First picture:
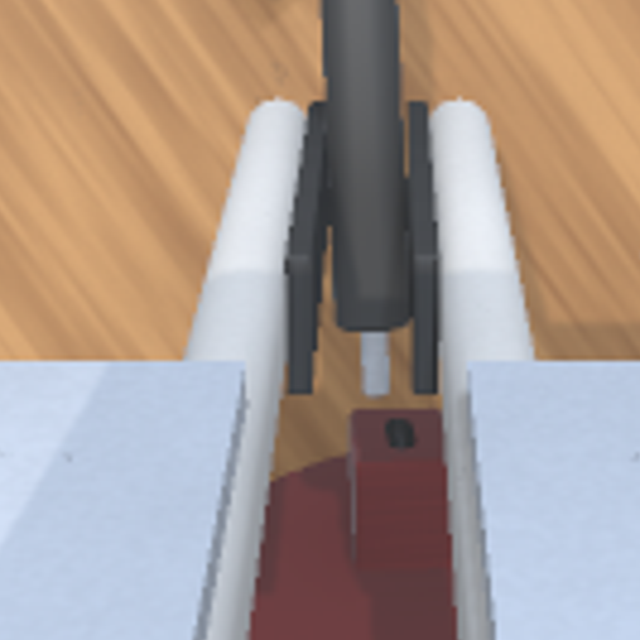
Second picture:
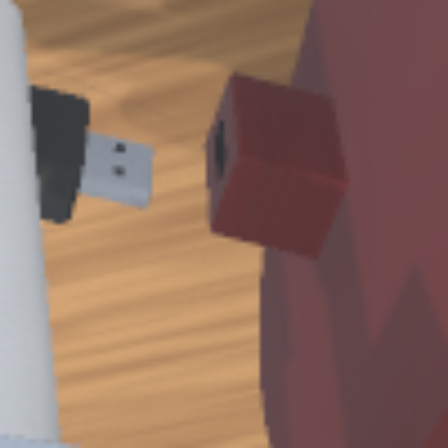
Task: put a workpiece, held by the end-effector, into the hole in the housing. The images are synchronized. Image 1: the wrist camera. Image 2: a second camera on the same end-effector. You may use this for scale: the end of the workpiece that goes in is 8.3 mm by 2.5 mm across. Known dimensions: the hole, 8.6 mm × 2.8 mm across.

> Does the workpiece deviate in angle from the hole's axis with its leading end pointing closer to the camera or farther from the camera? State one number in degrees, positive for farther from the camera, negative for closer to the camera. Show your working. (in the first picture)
If it were straight, the workpiece would be seen about 72° from end-on
It's seen about 73° from end-on
Its rear end leans 73 - 72 = 1° farther from the camera, so its leading end points closer to the camera
Final answer: -1
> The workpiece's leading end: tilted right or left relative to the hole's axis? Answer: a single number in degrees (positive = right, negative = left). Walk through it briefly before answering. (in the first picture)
Leading end at (376, 384)
30 mm back along its center line: (363, 77)
If it were straight, that would be at (374, 78)
The difference has a component of 10.6 px left
At about 10.26 px/mm, that's 10.6 / 10.26 = 1.0 mm
Its rear end leans asin(1.0 / 30) = 2° that way, so its leading end points right
Final answer: 2
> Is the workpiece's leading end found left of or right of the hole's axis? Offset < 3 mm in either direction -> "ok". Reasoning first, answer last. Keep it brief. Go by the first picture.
Leading end at (376, 384), hole at (400, 433)
Gap along the axis ≈ 6.4 mm
Pushed straight in, it lands at (377, 448)
Its miss has a component of 23.1 px left
Scale that way ≈ 10.1 px/mm
Offset = 23.1 / 10.1 = 2.3 mm
Final answer: ok
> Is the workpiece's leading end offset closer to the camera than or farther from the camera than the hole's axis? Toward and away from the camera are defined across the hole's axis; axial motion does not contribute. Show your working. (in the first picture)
The first picture: leading end at (376, 384), hole at (400, 433)
The second picture: leading end at (150, 177), hole at (220, 149)
Let g be the gap along the axis, d the offset away from the first picture's camera, and s the offset to the right in the first picture
s ≈ -2.3 mm
In the first picture it looks 4.6 mm out along the axis: 0.94 g + 0.33 d = 4.6
In the second picture it looks 4.3 mm across the axis (down is positive): -0.58 d - 0.81 s = 4.3
Solving: g = 6.4 mm, d = -4.2 mm
Final answer: closer
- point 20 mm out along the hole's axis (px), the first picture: (398, 234)
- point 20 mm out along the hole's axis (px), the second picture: (23, 99)
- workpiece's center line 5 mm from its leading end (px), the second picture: (99, 165)
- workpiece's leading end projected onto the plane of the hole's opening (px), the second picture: (214, 194)
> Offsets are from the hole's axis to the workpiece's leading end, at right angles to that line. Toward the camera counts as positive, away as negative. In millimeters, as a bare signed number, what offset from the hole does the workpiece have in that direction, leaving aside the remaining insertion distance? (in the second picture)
2.0
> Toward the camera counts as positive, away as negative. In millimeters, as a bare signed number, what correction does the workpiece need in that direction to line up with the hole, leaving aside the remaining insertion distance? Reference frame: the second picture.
-2.0
